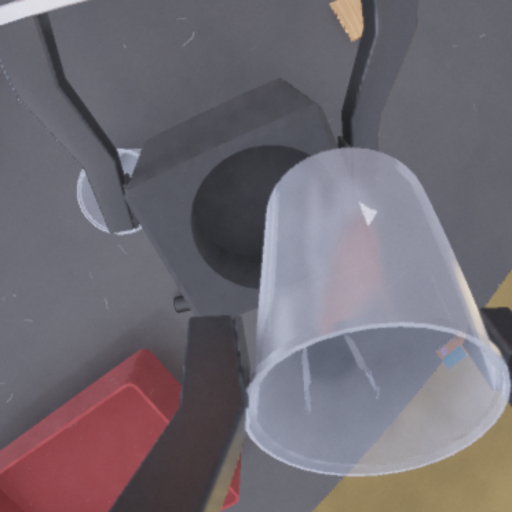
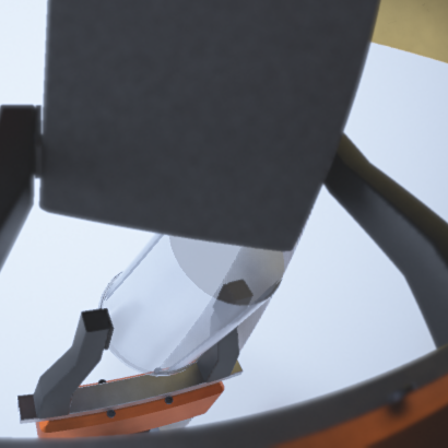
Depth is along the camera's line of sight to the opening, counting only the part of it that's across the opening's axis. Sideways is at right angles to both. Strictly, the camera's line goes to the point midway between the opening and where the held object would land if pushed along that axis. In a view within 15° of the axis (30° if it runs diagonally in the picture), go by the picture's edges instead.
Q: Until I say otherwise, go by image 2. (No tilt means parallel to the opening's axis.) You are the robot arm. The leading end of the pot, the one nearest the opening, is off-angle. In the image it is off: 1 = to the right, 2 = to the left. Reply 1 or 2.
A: 1
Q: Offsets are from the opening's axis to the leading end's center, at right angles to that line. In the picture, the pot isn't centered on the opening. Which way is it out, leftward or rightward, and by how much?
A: Rightward, 21.3 mm
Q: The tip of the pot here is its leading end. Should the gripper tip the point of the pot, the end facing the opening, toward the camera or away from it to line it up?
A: Away from it
